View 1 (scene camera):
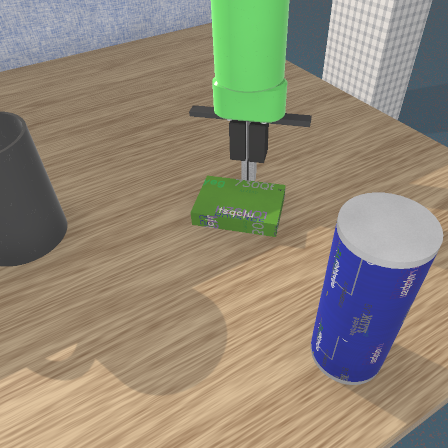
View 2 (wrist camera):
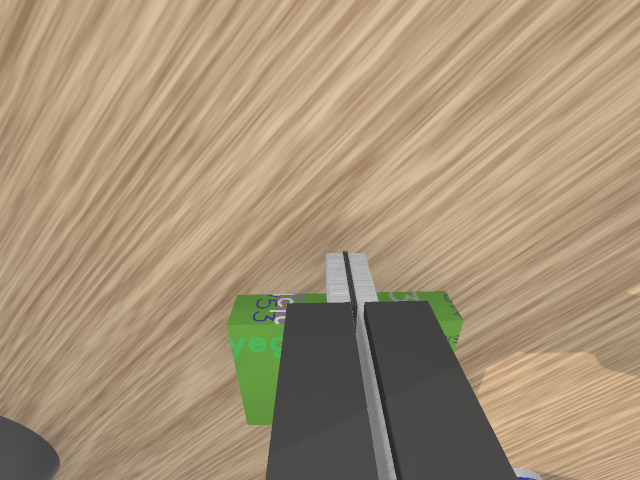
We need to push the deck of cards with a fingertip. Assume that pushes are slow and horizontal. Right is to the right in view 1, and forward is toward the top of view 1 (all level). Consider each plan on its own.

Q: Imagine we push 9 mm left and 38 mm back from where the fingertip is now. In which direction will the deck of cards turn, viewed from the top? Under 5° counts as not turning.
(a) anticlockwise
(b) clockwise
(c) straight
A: c

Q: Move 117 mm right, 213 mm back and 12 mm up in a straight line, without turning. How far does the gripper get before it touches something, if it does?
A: About 13 mm

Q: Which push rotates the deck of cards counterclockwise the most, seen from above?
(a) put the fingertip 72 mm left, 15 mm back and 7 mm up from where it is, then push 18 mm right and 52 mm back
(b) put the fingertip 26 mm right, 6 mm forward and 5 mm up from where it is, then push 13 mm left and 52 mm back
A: (a)

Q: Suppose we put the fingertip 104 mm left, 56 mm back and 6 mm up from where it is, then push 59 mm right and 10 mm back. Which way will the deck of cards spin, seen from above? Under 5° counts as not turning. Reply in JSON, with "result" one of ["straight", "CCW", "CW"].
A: {"result": "CCW"}

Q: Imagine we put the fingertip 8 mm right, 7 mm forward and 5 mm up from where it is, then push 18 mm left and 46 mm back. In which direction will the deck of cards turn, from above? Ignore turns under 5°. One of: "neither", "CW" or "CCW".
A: neither

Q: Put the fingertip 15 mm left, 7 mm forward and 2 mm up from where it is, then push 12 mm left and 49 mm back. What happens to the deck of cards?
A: It slides, and turns counterclockwise by about 25° (seen from above).

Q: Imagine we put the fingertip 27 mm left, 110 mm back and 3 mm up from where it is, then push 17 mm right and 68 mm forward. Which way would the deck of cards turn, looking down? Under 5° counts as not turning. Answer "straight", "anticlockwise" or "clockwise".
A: straight

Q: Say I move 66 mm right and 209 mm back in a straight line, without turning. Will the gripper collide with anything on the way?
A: Yes.

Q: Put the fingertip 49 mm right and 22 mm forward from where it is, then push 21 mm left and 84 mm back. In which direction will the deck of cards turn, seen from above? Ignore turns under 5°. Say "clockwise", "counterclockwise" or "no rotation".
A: clockwise

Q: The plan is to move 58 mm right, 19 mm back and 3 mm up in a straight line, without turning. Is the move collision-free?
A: Yes.

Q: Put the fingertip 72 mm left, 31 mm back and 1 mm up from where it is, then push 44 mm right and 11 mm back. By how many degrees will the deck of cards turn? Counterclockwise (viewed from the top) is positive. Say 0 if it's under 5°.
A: 0

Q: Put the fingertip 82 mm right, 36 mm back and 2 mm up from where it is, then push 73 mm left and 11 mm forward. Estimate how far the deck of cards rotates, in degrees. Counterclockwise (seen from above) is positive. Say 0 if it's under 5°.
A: 17

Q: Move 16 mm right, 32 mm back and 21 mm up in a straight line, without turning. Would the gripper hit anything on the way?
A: Yes.

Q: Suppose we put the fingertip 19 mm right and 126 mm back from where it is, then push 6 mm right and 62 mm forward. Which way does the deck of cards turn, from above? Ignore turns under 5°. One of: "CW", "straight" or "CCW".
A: CCW
